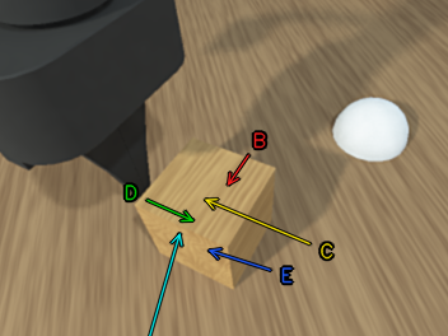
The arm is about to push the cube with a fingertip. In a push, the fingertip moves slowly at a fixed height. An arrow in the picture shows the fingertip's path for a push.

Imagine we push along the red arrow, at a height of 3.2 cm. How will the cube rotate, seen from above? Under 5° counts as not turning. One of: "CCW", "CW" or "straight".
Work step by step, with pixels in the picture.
The push goes from [248, 155] to [228, 184].
In the picture, it goes mostly down.
The center of mass is at [212, 213]. Projected to the push's height, it's at [211, 208].
The push's line passes through the center of mass.
Pushing down, through the center of mass, slides it with almost no turn.
Answer: straight
